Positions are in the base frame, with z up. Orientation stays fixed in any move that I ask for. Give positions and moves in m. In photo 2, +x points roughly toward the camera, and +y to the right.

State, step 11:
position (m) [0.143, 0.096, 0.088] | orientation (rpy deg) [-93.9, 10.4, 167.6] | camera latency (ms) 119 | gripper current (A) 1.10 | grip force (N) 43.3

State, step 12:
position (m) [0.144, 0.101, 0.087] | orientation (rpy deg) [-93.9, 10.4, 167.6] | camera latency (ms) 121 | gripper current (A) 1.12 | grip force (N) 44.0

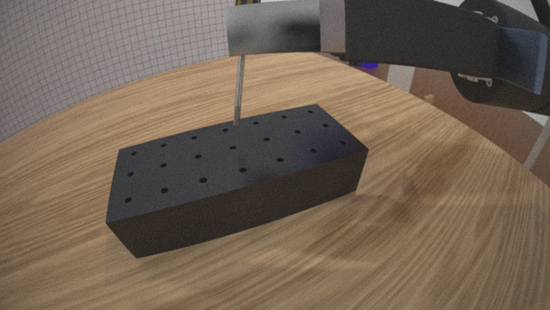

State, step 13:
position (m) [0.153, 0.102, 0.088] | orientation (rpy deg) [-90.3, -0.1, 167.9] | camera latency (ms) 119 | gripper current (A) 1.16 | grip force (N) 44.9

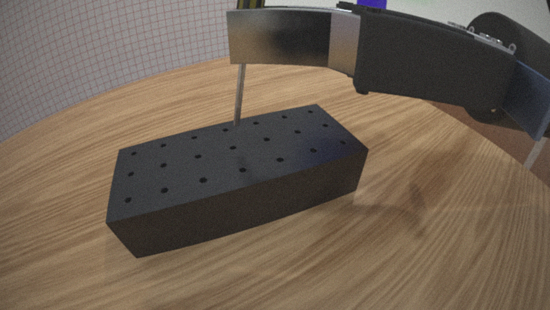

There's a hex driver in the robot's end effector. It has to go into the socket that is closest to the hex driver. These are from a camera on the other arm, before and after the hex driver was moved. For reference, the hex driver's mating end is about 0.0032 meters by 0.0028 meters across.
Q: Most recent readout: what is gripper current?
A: 1.16 A
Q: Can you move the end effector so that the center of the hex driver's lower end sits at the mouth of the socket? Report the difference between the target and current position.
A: [0.004, -0.003, -0.011]
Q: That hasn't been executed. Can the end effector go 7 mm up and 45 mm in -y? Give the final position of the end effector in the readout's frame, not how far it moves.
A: [0.153, 0.057, 0.095]
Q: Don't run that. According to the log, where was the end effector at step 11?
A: [0.143, 0.096, 0.088]
